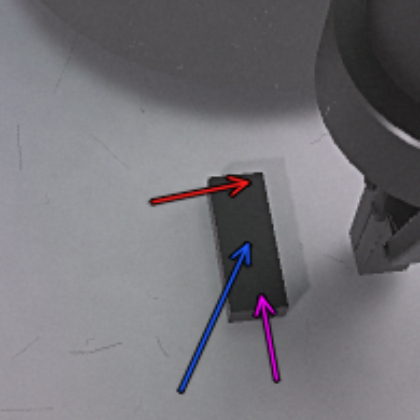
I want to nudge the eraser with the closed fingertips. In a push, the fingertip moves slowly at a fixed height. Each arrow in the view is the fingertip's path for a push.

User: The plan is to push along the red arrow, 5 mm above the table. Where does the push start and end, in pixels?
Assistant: From [152, 202] to [247, 182]

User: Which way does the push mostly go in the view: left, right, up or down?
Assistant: right

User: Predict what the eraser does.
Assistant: It slides, and turns clockwise by about 40° (seen from above).
